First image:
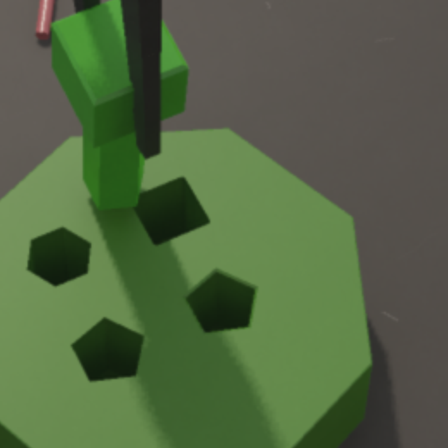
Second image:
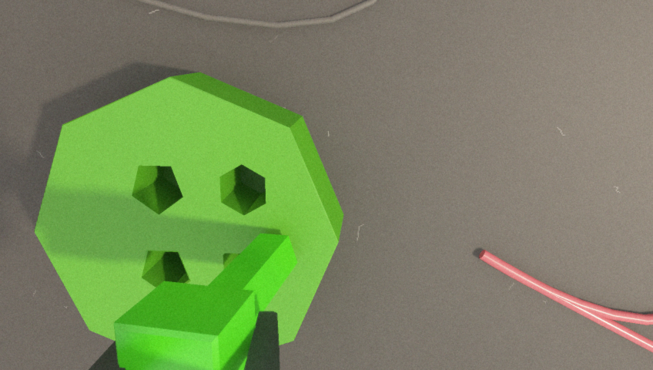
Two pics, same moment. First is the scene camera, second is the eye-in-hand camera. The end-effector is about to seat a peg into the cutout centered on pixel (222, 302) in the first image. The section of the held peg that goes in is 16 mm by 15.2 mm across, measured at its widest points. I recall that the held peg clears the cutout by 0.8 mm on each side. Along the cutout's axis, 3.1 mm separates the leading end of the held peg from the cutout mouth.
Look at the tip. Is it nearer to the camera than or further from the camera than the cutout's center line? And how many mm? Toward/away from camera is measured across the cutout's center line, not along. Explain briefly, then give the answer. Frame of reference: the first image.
The first image: tip at [114, 185], cutout at [222, 302]
The second image: tip at [275, 252], cutout at [163, 271]
Let g be the gap along the axis, d the offset away from the first image's camera, and s the offset to the right in the first image
s ≈ -26.6 mm
In the first image it looks 29.2 mm out along the axis: 0.49 g + 0.87 d + 0.05 s = 29.2
In the second image it looks -28.5 mm out along the axis: 0.54 g - 0.27 d + 0.8 s = -28.5
Solving: g = 3.3 mm, d = 33.3 mm
So: further, 33.3 mm
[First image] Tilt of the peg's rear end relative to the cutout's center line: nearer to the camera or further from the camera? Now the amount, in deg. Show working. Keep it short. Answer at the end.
Tip at [114, 185]
50 mm back along its center line: [117, 92]
If it were straight, that would be at [107, 71]
The difference has a component of 20.3 px nearer to the camera
At about 3.42 px/mm, that's 20.3 / 3.42 = 5.9 mm
Its rear end leans asin(5.9 / 50) = 7° that way, so its tip points further from the camera
So: nearer, 7 degrees
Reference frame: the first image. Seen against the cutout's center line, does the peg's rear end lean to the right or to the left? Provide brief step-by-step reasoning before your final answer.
Tip at [114, 185]
50 mm back along its center line: [117, 92]
If it were straight, that would be at [107, 71]
The difference has a component of 10.6 px to the right
At about 4.22 px/mm, that's 10.6 / 4.22 = 2.5 mm
Its rear end leans asin(2.5 / 50) = 3° that way, so its tip points to the left
So: right
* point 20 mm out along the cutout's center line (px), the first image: [222, 261]
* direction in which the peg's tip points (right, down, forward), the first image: [-0.03, 0.48, 0.88]
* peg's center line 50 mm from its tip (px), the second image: [213, 326]
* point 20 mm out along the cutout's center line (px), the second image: [139, 297]
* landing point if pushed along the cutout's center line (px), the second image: [277, 249]
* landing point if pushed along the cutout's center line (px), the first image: [114, 192]
